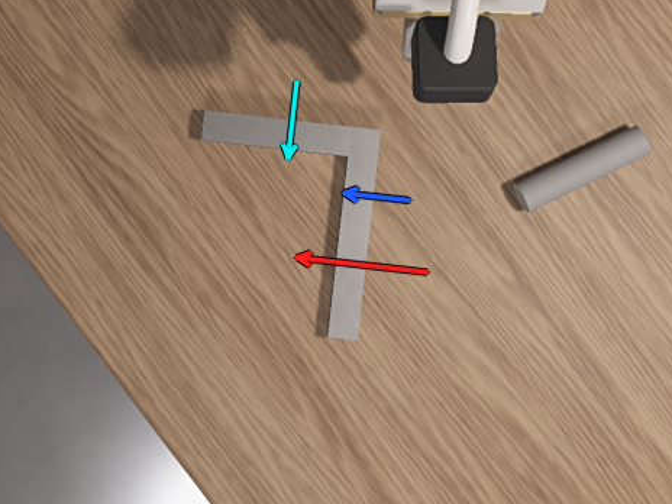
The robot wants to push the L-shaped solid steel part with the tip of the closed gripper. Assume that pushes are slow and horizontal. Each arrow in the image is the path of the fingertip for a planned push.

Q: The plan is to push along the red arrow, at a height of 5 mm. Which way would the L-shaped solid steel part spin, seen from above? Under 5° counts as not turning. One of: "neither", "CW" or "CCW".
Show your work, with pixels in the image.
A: The push goes from [426, 272] to [297, 257].
In the image, it goes mostly left.
The center of mass is at [321, 192].
The push's line passes below the center of mass.
Pushing left, below the center of mass, turns it clockwise.
Answer: CW
